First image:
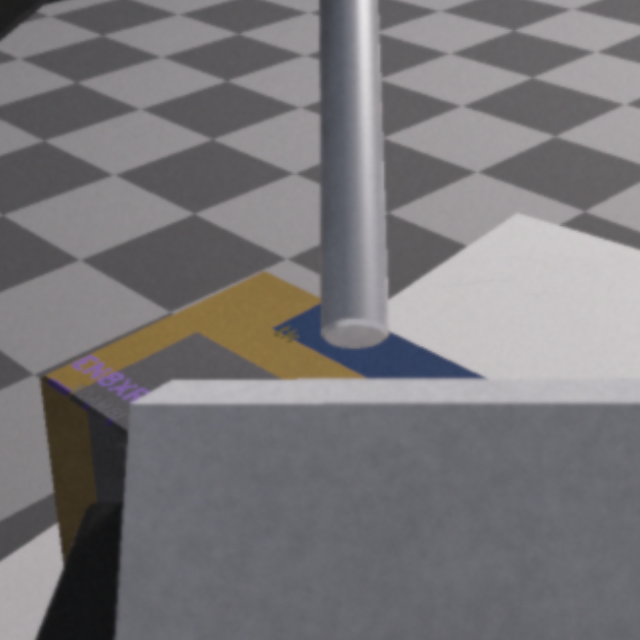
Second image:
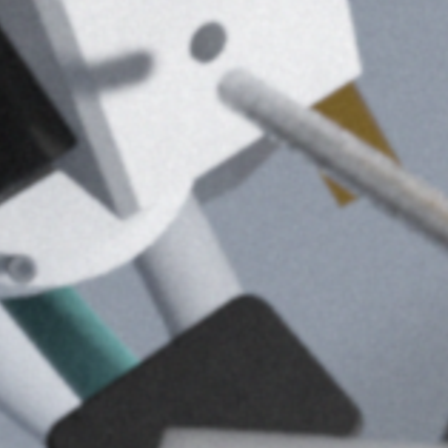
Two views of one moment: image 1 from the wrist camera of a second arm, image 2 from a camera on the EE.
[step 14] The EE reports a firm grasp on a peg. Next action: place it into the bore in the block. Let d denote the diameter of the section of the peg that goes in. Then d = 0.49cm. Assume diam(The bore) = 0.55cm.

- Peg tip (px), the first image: (355, 336)
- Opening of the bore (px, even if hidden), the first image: (404, 456)
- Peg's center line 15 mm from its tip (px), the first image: (351, 157)
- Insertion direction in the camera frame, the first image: [0.00, 0.88, -0.47]
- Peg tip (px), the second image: (232, 85)
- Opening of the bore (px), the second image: (208, 42)
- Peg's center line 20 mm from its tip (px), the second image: (348, 161)
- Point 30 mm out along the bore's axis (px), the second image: (379, 160)
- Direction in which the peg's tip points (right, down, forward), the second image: [-0.72, -0.47, 0.50]
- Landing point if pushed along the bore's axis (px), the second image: (184, 53)
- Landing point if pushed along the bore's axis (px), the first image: (357, 458)
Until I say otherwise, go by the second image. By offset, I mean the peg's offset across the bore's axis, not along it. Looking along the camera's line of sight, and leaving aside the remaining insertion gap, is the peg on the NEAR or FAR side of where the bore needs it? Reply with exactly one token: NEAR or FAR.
NEAR
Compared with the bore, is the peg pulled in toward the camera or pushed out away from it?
Pulled in
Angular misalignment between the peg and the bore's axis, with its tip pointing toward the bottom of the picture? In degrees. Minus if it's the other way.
1
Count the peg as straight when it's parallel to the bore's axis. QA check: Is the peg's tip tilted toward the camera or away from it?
The tip is tilted 2° away from the camera.
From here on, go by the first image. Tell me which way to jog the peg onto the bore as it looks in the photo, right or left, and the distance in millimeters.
Right, 3.2 millimeters
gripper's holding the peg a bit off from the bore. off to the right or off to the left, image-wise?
to the left
